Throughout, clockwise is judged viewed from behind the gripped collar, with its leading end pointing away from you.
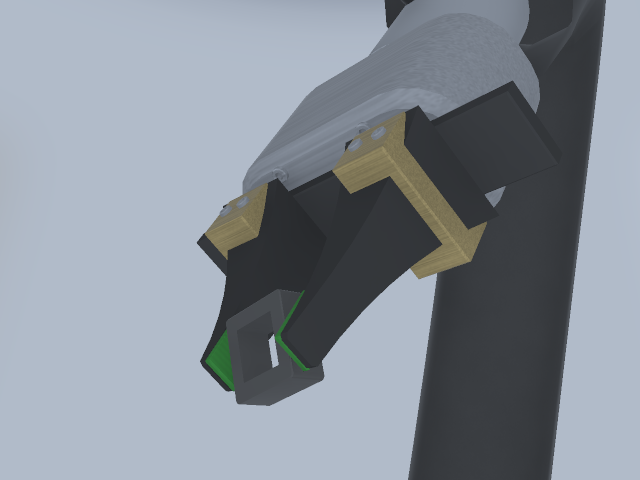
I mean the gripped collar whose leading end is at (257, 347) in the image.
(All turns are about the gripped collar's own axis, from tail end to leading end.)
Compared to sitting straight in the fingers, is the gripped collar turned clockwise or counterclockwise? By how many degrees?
7° clockwise
